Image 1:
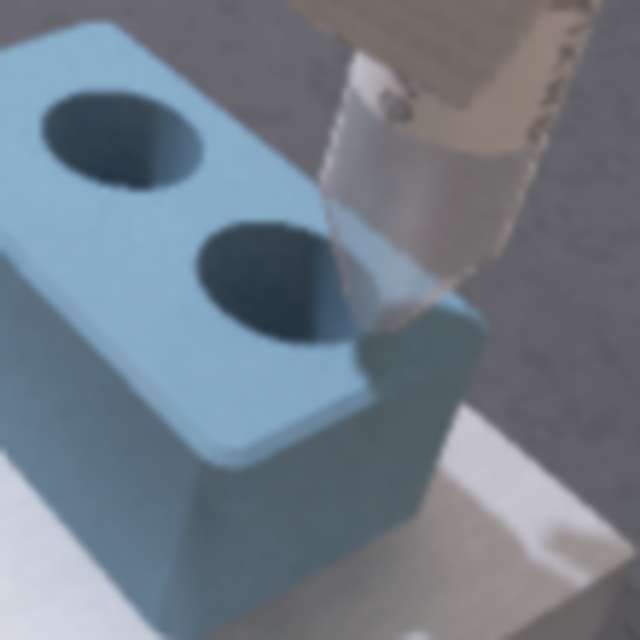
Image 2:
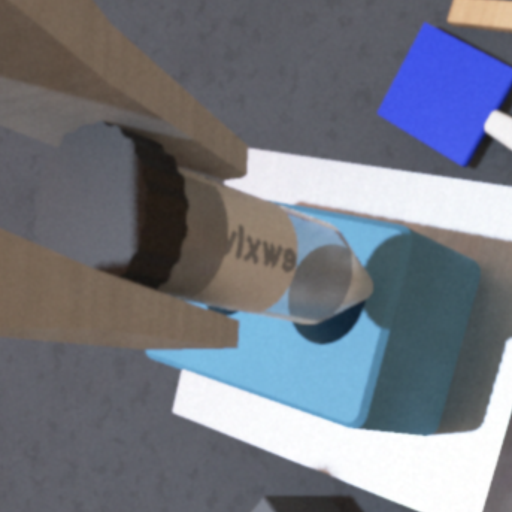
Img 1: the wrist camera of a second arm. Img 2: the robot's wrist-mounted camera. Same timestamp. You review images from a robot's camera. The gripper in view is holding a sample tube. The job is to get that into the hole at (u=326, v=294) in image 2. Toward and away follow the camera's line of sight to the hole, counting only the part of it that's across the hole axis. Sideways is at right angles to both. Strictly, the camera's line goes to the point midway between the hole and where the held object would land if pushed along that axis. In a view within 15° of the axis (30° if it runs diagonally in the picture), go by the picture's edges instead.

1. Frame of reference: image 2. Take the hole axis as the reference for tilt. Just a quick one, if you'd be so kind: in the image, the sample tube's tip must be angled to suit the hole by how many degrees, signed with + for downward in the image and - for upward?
+2°
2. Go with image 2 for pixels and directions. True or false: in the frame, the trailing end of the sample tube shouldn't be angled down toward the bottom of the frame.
True
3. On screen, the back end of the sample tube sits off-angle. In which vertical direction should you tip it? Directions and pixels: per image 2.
Up
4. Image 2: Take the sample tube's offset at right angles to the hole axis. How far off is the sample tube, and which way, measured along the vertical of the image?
3.6 mm toward the top
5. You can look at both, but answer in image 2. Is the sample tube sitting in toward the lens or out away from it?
in
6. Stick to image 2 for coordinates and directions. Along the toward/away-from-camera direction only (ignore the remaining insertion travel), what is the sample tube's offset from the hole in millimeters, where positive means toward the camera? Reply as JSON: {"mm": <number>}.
{"mm": 9.1}
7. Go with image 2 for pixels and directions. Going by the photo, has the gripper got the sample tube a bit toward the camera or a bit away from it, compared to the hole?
A bit toward the camera, 9.1 mm.
